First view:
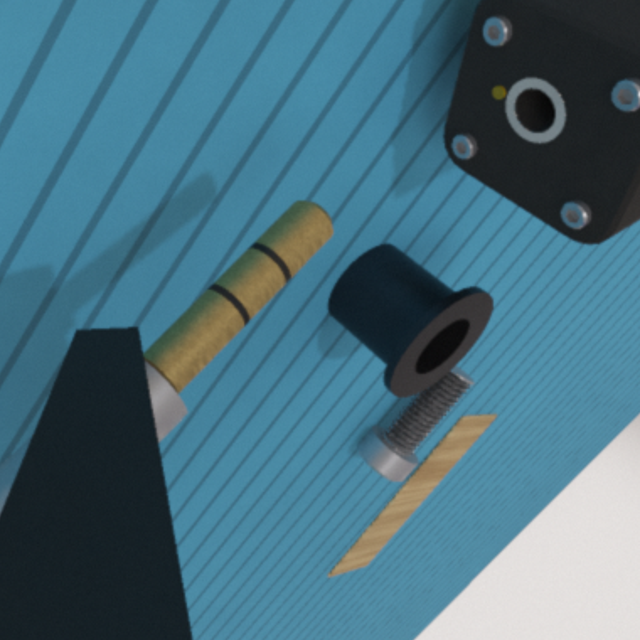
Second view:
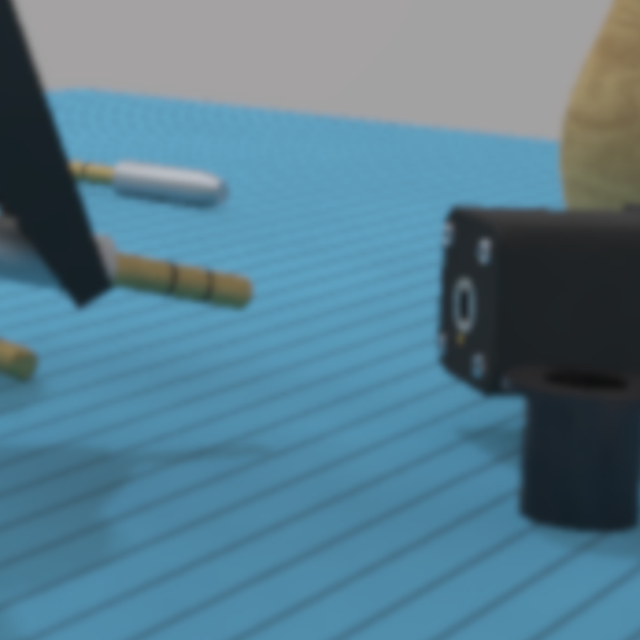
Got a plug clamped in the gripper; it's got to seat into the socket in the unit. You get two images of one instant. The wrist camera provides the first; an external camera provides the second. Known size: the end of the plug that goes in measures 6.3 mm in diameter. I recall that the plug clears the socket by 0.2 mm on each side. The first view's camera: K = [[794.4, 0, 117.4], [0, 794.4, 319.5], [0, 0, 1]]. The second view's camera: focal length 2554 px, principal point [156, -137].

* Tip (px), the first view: [317, 214]
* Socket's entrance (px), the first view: [534, 110]
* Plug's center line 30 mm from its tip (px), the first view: [153, 381]
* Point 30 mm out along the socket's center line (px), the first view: [376, 193]
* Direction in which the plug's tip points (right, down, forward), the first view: [0.70, -0.68, 0.22]
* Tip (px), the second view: [247, 294]
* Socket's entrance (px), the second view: [464, 304]
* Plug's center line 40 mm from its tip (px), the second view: [51, 257]
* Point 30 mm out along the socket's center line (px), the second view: [308, 301]
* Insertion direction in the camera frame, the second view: [0.97, 0.06, 0.23]
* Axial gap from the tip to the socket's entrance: 40.9 mm
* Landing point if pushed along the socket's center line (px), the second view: [459, 298]
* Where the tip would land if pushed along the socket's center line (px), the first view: [544, 97]

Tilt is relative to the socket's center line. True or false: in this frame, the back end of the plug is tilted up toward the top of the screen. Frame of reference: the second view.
True

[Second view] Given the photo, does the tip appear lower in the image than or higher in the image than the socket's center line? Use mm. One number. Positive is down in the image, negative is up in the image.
-1.1

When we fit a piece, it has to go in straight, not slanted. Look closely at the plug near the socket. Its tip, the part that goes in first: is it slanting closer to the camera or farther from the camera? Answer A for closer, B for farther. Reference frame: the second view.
B

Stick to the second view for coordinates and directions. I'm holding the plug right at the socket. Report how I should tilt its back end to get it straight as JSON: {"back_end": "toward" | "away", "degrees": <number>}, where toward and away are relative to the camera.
{"back_end": "away", "degrees": 14.5}

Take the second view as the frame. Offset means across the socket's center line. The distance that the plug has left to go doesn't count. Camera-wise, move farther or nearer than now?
Nearer

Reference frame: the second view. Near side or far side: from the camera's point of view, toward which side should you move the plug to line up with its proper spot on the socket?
Near side

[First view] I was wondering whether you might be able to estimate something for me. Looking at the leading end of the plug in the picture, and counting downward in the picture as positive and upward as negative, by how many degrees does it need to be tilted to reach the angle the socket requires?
+16.3°

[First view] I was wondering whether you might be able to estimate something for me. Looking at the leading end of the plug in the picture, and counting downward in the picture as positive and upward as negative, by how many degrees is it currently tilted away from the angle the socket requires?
-16.3°
